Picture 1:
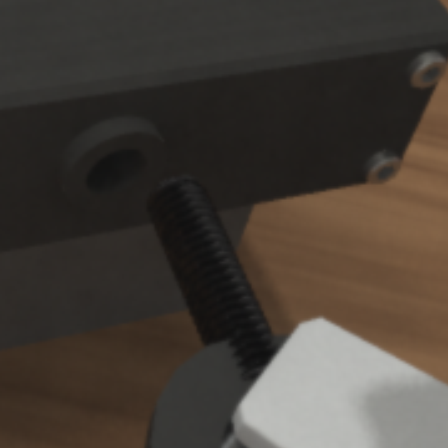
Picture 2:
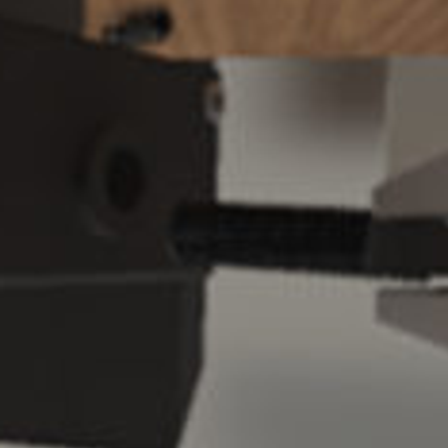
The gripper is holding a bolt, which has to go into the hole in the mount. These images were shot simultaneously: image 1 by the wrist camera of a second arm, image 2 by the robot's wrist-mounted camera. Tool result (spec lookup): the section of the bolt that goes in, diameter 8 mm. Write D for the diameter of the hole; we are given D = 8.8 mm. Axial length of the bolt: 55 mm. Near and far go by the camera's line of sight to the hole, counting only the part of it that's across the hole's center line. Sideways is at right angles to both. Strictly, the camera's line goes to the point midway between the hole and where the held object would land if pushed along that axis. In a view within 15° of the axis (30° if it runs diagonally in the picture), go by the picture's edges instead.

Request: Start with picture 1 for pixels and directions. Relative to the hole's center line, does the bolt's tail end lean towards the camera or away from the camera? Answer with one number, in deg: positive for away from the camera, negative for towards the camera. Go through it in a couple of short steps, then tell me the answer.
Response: If it were straight, the bolt would be seen about 57° from end-on
It's seen about 54° from end-on
Its tail end leans 57 - 54 = 3° towards the camera, so its tip points away from the camera
Final answer: -3
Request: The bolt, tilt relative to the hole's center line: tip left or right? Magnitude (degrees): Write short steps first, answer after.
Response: Tip at (175, 195)
20 mm back along its center line: (234, 330)
If it were straight, that would be at (249, 329)
The difference has a component of 13.6 px left
At about 8.77 px/mm, that's 13.6 / 8.77 = 1.6 mm
Its tail end leans asin(1.6 / 20) = 5° that way, so its tip points right
Final answer: right, 5°
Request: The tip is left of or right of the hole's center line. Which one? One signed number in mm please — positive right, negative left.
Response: 5.1
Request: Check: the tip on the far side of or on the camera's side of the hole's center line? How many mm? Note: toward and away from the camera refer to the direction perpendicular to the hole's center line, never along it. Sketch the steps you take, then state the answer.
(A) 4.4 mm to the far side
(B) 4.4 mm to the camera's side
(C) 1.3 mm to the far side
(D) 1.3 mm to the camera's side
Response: Picture 1: tip at (175, 195), hole at (116, 172)
Picture 2: tip at (182, 232), hole at (125, 178)
Let g be the gap along the axis, d the offset away from picture 1's camera, and s the offset to the right in picture 1
s ≈ 5.1 mm
In picture 1 it looks 5.9 mm out along the axis: 0.82 g + 0.57 d - 0.01 s = 5.9
In picture 2 it looks 6.3 mm across the axis (down is positive): -0.89 d + 0.46 s = 6.3
Solving: g = 10.3 mm, d = -4.4 mm
Final answer: B
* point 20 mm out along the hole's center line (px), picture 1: (180, 294)
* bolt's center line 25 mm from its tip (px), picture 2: (400, 245)
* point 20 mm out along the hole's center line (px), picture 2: (268, 178)
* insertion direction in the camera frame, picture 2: [-0.71, -0.04, 0.70]
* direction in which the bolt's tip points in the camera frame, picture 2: [-0.78, -0.06, 0.62]
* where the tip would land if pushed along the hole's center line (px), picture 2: (113, 229)
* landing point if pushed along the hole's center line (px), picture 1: (141, 135)
